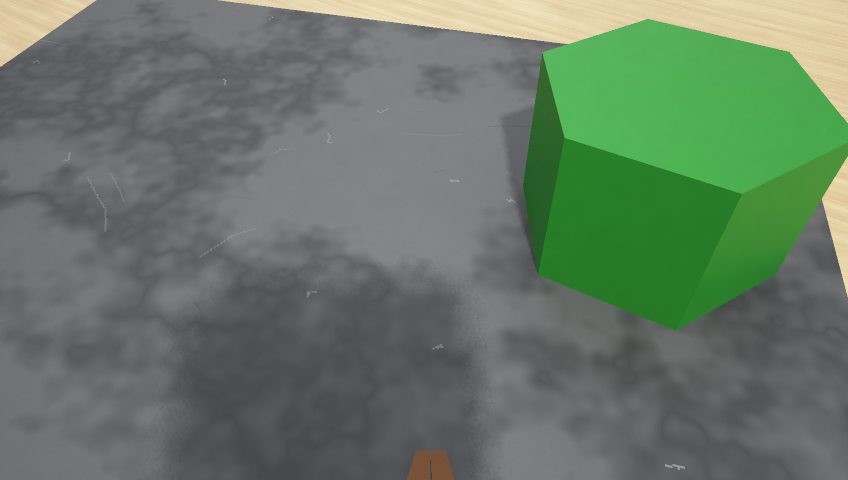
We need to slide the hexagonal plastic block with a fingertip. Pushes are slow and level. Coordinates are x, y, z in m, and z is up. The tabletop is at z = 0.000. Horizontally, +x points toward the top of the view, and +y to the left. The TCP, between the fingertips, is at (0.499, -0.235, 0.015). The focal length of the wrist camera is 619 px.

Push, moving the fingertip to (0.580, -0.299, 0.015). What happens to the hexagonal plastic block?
It slides along with almost no turn.

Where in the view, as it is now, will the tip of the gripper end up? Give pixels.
(659, 177)

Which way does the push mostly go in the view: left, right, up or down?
up

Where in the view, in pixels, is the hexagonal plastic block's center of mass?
(661, 165)

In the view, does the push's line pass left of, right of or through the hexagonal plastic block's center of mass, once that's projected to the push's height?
Through it
